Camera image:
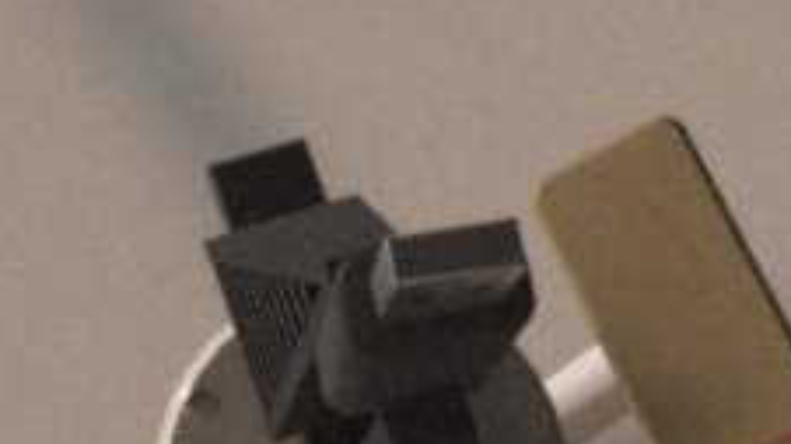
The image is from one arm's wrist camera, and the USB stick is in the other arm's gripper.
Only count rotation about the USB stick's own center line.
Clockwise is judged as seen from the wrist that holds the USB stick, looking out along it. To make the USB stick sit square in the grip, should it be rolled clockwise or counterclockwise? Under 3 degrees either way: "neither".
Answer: Clockwise

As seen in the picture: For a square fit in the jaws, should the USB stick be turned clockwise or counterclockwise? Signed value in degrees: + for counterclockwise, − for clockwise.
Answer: 8

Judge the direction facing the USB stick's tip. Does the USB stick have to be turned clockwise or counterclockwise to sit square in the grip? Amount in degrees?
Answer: Counterclockwise, 8 degrees

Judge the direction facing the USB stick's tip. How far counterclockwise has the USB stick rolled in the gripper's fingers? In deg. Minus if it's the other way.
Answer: -8

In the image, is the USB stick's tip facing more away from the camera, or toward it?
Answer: Toward
